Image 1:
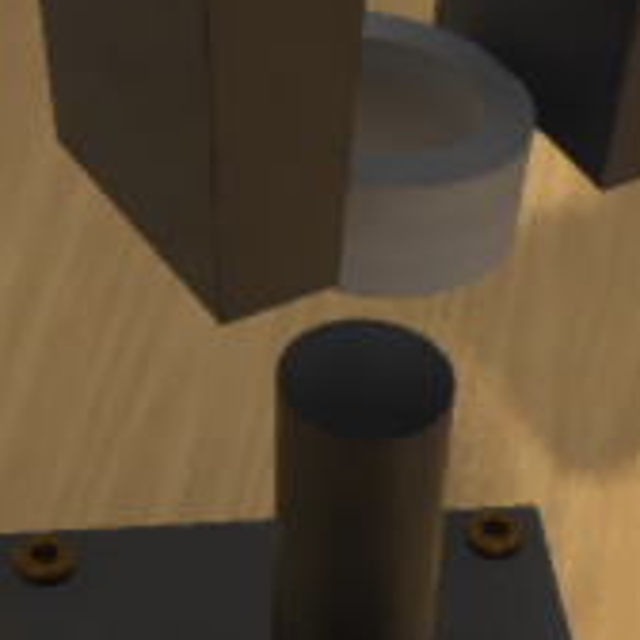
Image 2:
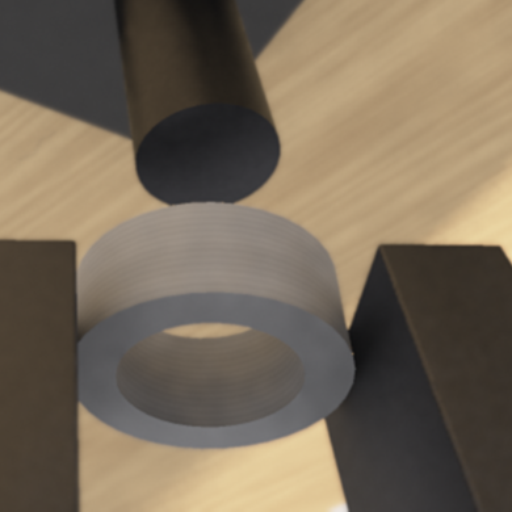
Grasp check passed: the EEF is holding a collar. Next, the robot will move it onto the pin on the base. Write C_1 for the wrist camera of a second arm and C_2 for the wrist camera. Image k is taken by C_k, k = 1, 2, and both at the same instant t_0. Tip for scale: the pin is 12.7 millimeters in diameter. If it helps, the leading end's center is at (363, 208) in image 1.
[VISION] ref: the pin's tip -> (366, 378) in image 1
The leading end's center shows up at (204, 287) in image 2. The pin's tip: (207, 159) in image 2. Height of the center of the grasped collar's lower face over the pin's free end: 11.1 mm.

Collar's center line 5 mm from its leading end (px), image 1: (371, 139)
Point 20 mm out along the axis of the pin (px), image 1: (379, 126)
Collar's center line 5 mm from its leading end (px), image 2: (207, 341)
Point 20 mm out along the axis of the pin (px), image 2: (251, 357)
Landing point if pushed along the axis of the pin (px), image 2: (185, 188)
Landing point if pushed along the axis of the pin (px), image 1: (356, 341)

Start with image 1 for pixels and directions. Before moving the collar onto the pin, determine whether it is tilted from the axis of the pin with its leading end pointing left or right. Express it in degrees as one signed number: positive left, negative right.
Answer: 4

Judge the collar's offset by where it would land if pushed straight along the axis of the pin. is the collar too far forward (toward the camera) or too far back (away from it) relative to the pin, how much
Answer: too far back, 3.7 mm

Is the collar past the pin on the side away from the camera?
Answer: Yes

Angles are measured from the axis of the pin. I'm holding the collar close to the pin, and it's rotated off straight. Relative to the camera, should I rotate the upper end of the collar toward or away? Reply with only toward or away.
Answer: toward

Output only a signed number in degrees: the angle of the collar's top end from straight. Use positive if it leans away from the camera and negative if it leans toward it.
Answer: 5

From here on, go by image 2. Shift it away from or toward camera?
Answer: Toward

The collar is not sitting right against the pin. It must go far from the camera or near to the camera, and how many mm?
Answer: Near to the camera, by 3.0 mm.
